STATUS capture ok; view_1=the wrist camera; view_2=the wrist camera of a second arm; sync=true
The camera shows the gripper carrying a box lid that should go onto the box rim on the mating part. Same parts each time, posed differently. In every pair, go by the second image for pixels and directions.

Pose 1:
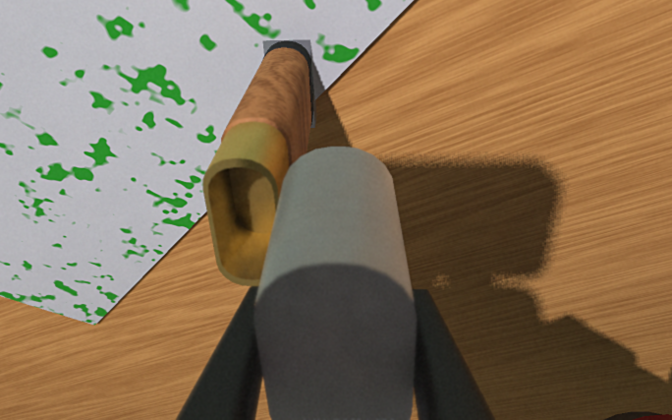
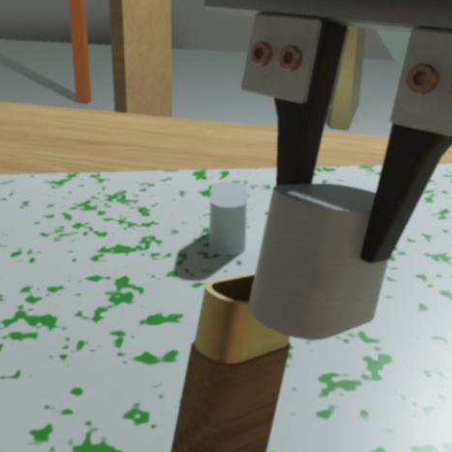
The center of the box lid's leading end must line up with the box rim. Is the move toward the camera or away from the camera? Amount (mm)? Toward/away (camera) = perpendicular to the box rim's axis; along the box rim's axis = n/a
away, 8.9 mm
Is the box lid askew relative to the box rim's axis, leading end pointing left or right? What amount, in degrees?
0 degrees
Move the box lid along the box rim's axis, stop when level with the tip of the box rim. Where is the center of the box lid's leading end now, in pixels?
[312, 316]
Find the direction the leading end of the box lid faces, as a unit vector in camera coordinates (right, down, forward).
[-0.18, 0.97, 0.18]

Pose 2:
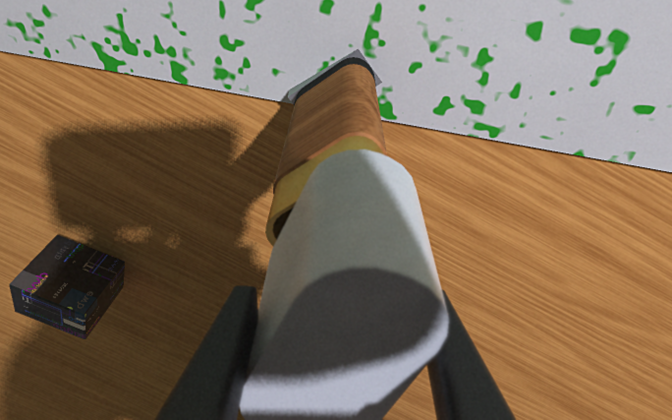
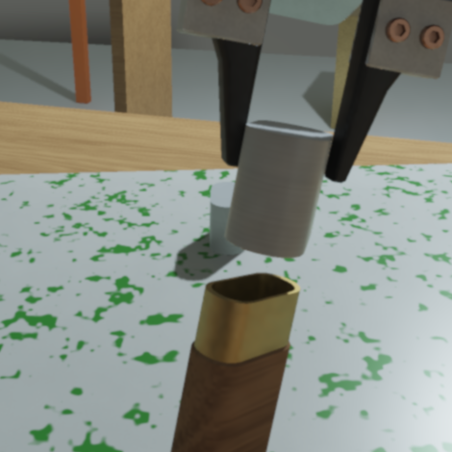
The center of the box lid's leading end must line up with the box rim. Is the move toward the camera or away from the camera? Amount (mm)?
toward, 5.6 mm
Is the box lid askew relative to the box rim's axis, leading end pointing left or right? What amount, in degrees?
0 degrees
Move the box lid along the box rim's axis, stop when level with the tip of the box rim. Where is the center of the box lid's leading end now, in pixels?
[259, 279]
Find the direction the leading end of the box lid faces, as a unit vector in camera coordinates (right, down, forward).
[-0.18, 0.97, 0.18]
